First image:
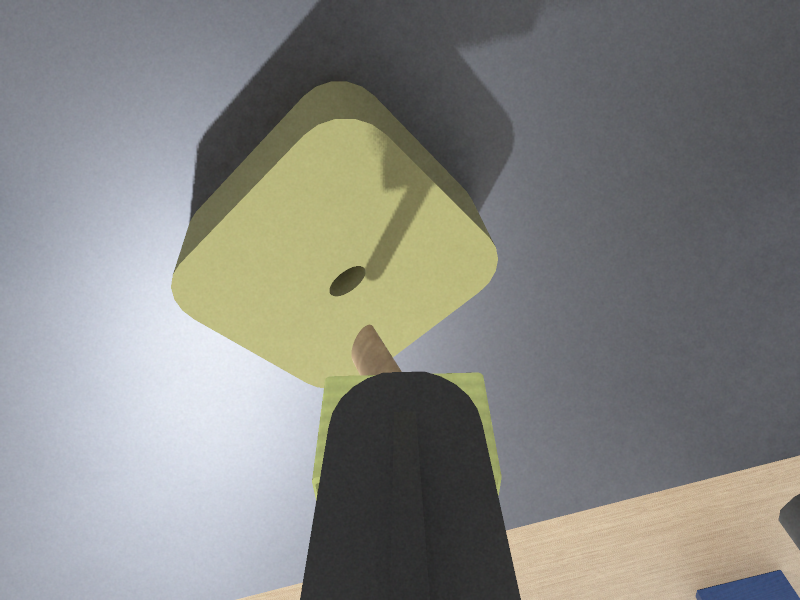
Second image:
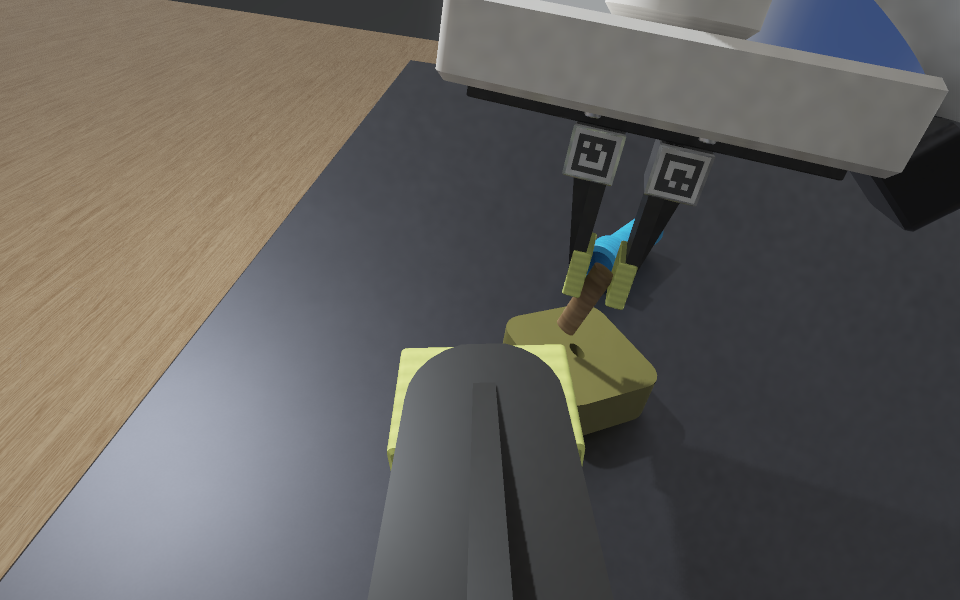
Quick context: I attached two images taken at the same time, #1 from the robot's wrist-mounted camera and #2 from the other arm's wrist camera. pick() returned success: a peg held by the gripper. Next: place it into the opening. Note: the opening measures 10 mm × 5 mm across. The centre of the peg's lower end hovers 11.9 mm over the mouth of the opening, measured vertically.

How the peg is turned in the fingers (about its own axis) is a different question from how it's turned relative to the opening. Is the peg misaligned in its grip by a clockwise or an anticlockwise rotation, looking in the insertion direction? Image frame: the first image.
Clockwise
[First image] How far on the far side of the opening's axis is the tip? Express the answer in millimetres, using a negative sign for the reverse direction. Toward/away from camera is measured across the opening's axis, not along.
7.8
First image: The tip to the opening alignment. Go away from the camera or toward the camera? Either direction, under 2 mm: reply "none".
toward
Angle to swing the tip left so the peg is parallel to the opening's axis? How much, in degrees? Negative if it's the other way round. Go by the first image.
-12
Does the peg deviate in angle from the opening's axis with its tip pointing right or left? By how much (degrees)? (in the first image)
left, 12°
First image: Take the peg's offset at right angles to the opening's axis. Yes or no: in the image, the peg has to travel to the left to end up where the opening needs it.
Yes
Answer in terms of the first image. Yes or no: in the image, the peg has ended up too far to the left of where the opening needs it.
No
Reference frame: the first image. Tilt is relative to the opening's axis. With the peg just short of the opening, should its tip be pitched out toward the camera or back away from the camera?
Out toward the camera
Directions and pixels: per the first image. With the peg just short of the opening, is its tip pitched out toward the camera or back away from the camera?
Back away from the camera
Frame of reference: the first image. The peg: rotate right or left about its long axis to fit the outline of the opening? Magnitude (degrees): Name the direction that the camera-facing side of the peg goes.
right, 23°
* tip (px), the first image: (363, 344)
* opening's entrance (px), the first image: (347, 281)
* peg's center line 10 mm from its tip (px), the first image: (377, 369)
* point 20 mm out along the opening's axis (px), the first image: (353, 345)
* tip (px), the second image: (565, 327)
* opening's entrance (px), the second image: (577, 350)
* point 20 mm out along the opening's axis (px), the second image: (588, 315)
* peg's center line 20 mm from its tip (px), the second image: (584, 300)
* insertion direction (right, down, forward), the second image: [-0.12, 0.79, 0.59]
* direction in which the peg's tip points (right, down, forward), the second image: [-0.26, 0.59, 0.77]
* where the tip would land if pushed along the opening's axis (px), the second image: (559, 348)
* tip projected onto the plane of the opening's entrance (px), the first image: (358, 307)
